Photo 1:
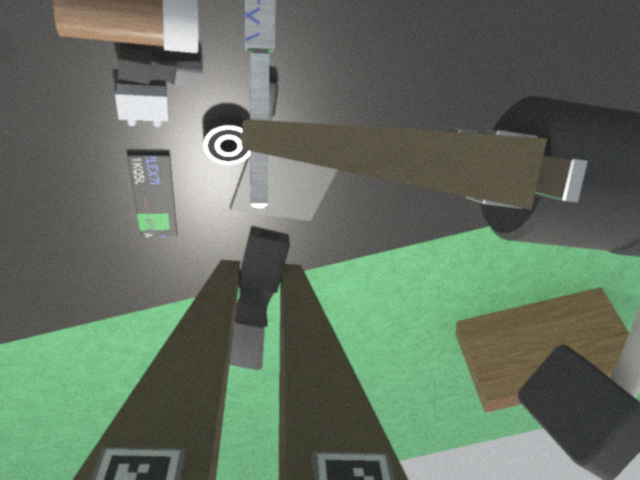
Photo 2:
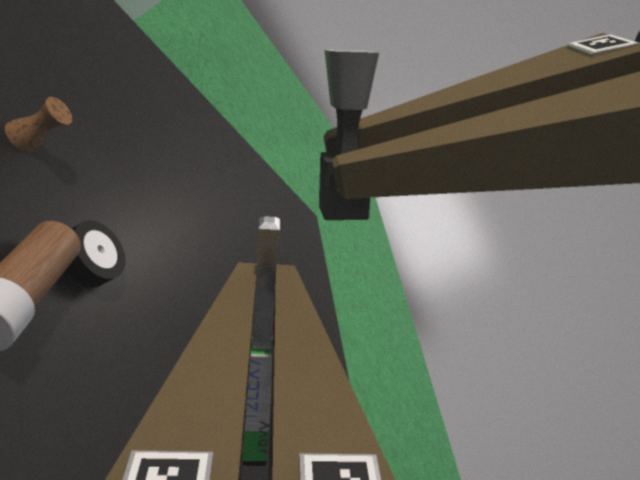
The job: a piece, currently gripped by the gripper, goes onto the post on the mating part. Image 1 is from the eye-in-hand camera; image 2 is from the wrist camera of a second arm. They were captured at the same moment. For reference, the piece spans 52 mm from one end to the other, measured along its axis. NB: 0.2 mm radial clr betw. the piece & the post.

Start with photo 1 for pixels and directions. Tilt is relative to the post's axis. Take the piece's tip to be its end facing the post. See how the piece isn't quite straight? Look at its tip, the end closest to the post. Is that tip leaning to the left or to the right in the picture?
Right
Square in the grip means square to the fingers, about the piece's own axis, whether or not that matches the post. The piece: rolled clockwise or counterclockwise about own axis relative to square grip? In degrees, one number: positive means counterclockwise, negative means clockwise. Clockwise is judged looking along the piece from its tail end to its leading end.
0
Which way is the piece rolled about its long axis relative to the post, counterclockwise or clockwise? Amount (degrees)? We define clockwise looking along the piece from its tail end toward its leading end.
Counterclockwise, 4°
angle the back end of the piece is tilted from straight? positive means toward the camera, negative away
-3°
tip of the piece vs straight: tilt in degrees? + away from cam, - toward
-3°
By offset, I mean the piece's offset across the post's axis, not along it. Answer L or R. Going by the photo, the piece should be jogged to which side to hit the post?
L
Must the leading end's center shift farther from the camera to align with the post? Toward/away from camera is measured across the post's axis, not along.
Yes
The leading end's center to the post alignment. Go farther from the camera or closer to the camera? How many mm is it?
Farther, 24.5 mm
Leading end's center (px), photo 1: (270, 234)
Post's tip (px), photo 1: (258, 206)
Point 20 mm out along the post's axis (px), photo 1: (258, 253)
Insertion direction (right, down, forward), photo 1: [0.03, -0.97, -0.22]
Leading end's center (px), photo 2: (343, 213)
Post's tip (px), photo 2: (269, 219)
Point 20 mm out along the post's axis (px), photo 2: (272, 167)
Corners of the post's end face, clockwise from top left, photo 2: (264, 216), (275, 217), (274, 222), (263, 222)
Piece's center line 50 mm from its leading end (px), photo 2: (350, 57)
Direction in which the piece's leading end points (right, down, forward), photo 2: [-0.03, 0.93, 0.36]
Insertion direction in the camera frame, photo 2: [-0.11, 0.83, 0.55]
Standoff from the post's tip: 6.4 mm
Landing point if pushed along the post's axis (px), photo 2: (340, 229)
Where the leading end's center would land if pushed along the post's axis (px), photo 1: (270, 217)
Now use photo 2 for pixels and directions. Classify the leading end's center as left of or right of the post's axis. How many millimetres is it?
Right, 24.9 mm
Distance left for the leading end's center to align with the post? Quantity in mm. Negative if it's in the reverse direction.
+24.9
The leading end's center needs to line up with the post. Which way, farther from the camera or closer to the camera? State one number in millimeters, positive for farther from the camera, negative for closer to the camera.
+1.2
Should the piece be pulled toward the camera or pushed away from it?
pushed
